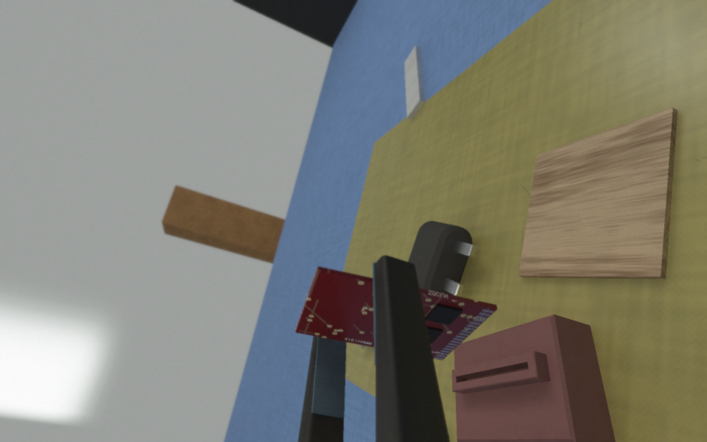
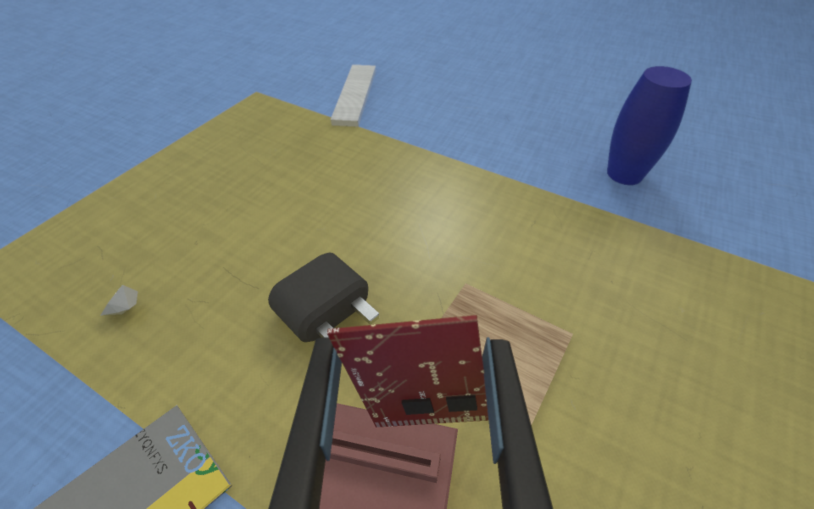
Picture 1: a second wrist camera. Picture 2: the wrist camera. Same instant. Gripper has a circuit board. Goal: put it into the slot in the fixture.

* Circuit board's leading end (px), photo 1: [467, 335]
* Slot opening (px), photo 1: [488, 373]
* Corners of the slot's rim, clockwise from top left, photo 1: [455, 376], [527, 361], [528, 369], [456, 382]
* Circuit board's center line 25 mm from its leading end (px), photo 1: [397, 321]
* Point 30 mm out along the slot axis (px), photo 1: [422, 358]
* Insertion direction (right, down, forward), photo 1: [0.90, 0.30, 0.31]
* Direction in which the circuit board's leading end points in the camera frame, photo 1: [0.96, 0.23, 0.15]
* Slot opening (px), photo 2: [378, 451]
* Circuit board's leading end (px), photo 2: [431, 421]
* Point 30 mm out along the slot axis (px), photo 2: [374, 420]
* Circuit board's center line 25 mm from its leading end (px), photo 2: [420, 385]
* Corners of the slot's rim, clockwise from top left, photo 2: [329, 437], [431, 460], [430, 467], [327, 443]
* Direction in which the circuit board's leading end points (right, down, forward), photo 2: [0.18, 0.70, 0.69]
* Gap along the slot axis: 24.5 mm
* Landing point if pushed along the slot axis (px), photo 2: [429, 447]
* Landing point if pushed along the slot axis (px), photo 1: [522, 349]
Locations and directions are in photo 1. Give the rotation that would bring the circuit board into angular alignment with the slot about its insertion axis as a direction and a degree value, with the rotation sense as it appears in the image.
clockwise 11 deg
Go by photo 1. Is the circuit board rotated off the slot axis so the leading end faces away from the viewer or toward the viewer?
Toward
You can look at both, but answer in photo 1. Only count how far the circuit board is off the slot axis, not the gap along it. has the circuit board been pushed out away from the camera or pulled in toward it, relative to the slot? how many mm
pulled in toward the camera, 15.8 mm
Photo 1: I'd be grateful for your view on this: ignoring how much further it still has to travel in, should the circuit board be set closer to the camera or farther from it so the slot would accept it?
farther
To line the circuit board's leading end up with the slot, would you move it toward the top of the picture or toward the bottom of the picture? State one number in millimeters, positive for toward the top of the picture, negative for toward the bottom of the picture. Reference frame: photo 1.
-11.2
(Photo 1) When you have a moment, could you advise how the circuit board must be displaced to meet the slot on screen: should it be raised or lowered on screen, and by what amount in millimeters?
Lowered, 11.2 mm
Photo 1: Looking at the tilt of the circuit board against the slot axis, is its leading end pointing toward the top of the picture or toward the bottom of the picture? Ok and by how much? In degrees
2° up
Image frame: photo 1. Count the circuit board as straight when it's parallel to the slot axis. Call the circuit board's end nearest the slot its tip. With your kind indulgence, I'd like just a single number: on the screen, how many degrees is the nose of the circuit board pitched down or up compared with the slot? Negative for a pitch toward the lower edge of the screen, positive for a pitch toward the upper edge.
+2°
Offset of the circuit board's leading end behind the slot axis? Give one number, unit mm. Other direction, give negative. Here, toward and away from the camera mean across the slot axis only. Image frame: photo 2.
1.0
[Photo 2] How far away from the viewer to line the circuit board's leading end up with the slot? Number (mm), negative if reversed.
-1.0
